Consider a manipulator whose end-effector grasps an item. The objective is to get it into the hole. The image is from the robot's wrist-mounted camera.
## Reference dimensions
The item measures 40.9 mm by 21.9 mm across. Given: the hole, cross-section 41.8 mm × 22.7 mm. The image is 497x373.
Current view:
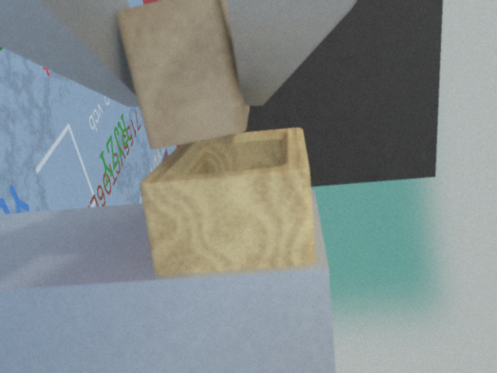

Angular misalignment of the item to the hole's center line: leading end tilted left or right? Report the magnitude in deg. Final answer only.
right, 6°
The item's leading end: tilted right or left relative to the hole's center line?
right
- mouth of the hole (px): (234, 150)
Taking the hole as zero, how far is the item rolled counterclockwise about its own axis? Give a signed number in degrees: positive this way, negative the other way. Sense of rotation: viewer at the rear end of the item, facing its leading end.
3
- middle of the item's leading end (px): (206, 126)
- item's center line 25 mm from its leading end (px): (183, 26)
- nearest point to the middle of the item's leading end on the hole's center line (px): (232, 126)
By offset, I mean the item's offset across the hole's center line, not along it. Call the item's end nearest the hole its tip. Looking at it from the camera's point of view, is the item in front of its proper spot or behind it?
behind
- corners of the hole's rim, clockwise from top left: (203, 139), (281, 132), (278, 165), (172, 174)
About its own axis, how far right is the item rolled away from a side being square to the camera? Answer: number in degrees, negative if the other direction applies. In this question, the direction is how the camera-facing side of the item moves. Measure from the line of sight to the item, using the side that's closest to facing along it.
-8
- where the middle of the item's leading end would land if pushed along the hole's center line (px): (209, 149)
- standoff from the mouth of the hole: 6.1 mm
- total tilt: 6°
